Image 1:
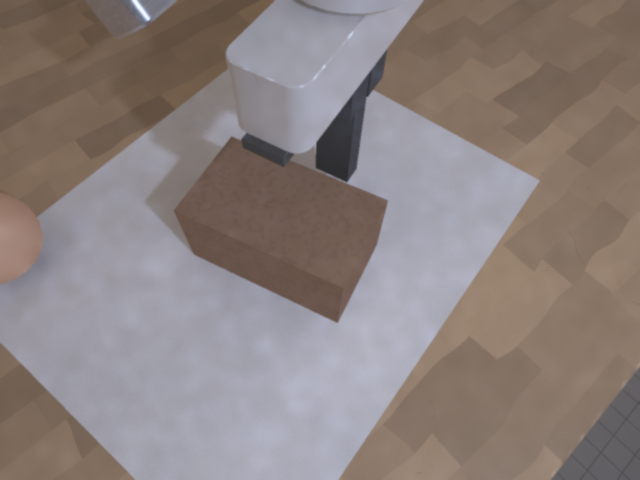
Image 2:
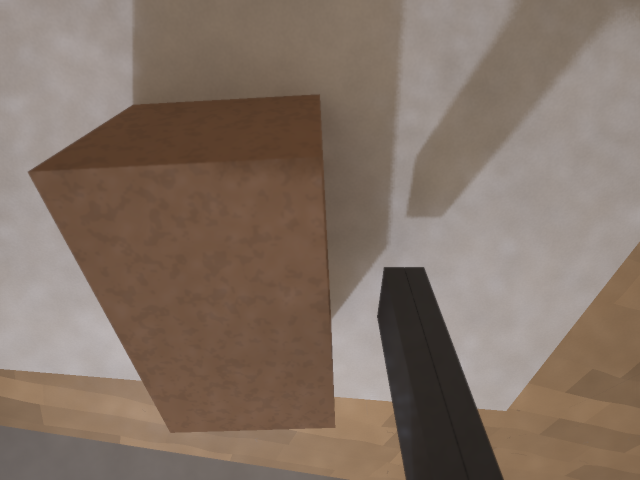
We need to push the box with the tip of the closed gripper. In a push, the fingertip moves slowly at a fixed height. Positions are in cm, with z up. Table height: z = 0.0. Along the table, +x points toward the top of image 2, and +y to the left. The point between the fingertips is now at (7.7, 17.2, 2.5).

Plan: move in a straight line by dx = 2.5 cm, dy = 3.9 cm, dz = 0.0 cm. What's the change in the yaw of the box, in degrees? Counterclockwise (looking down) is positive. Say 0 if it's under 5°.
19

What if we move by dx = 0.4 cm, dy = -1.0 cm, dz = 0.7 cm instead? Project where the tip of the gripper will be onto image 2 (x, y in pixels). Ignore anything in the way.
(438, 299)

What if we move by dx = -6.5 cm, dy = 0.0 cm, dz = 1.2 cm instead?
(384, 436)

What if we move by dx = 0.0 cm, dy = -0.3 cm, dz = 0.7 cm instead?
(413, 307)

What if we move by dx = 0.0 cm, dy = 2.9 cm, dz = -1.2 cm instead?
(309, 268)
